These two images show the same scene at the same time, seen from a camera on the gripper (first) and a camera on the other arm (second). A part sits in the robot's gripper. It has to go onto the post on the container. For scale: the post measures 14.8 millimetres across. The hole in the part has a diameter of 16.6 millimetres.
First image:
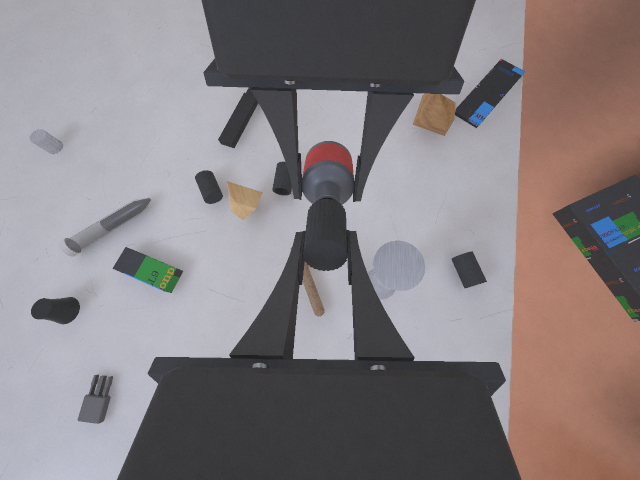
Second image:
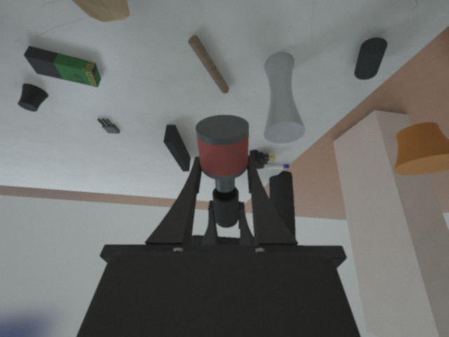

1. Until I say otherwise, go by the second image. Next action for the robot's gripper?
It's lined up and straight, so guide it straight on.
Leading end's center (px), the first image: (326, 214)
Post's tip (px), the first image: (327, 206)
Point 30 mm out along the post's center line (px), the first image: (325, 243)
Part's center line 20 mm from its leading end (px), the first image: (325, 239)
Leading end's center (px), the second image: (225, 192)
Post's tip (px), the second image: (225, 185)
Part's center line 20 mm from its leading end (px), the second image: (226, 209)
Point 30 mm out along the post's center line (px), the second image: (226, 211)
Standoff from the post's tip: 7.4 mm
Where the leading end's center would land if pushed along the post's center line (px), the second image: (225, 185)
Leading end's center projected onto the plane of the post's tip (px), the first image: (327, 206)
